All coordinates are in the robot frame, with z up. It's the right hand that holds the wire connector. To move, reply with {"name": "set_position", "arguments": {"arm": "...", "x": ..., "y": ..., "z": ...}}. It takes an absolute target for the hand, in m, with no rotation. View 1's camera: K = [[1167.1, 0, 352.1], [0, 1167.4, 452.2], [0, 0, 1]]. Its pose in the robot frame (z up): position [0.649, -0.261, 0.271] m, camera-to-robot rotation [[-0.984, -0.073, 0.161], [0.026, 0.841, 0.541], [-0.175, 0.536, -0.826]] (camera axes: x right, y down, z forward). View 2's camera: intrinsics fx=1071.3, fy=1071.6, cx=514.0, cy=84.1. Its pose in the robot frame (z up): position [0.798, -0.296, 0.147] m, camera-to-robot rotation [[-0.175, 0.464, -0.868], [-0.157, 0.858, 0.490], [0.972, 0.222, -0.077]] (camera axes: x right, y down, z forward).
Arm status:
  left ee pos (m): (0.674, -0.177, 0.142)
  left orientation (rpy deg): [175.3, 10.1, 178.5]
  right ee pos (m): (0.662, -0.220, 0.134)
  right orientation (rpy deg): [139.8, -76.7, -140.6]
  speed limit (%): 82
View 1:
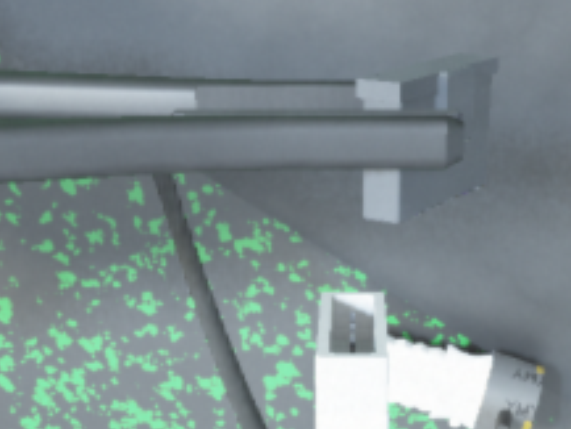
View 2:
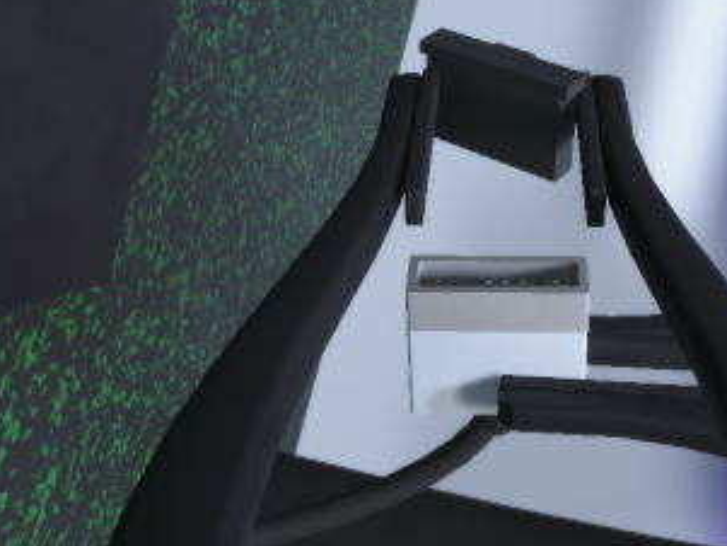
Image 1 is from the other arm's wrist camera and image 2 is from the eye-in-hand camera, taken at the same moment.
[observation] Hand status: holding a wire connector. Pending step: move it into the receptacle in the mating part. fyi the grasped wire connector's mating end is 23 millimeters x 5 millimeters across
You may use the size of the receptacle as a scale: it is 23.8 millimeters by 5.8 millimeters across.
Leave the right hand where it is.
{"name": "set_position", "arguments": {"arm": "right", "x": 0.662, "y": -0.220, "z": 0.134}}
